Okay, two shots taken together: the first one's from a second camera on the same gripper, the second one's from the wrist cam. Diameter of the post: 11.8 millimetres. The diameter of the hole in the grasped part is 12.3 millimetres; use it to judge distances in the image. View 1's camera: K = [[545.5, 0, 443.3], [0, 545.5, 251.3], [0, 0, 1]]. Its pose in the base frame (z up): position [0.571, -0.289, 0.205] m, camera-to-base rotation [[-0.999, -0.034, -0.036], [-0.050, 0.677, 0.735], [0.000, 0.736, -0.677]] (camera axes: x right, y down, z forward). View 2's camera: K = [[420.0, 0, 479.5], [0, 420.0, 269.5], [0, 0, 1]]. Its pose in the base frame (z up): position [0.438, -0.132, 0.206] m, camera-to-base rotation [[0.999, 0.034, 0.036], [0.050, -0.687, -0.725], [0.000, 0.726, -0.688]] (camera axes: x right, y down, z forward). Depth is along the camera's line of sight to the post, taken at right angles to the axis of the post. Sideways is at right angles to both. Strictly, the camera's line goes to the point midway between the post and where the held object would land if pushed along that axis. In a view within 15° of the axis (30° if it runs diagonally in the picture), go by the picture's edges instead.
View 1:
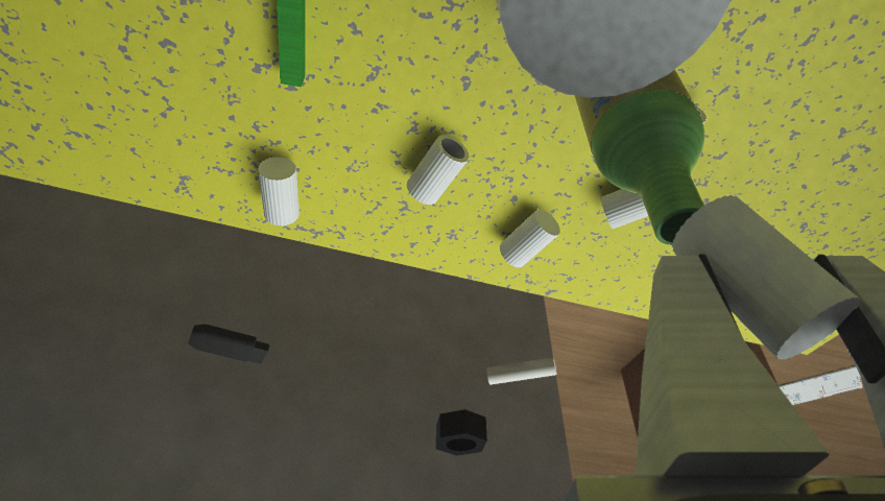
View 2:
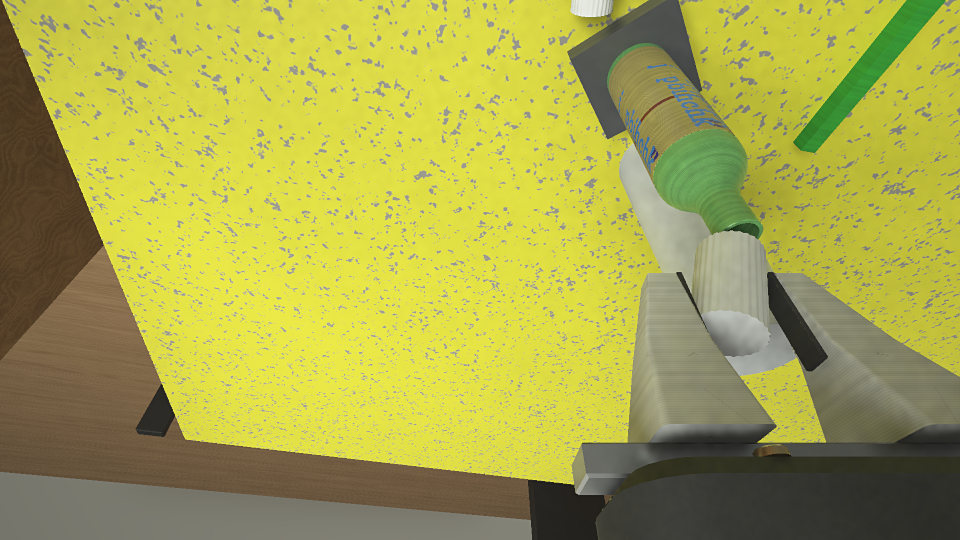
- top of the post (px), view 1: (682, 227)
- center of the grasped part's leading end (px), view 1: (706, 226)
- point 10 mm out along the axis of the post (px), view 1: (697, 261)
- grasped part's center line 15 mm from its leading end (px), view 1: (759, 276)
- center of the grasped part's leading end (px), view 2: (729, 254)
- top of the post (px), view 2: (740, 236)
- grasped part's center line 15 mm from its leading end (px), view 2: (728, 292)
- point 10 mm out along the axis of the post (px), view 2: (756, 262)
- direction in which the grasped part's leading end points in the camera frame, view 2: [0.39, -0.68, 0.62]
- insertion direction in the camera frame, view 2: [0.00, -0.73, 0.69]
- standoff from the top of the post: 3.4 mm
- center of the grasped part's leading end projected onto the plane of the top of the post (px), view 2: (724, 246)
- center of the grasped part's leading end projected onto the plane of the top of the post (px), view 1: (701, 215)
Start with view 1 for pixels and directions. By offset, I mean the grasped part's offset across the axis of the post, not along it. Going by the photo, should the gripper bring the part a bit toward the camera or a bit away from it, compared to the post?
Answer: A bit away from the camera, 1.6 mm.
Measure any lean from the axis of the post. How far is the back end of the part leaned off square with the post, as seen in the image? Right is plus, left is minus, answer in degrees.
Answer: 19°
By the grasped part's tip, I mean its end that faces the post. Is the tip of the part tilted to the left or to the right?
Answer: The tip is tilted to the left.
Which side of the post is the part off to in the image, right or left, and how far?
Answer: Right, 4.3 mm
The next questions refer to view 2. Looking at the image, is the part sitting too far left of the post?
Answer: Yes
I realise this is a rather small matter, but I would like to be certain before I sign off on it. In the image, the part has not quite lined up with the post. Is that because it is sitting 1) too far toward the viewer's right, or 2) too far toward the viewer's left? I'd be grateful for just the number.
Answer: 2
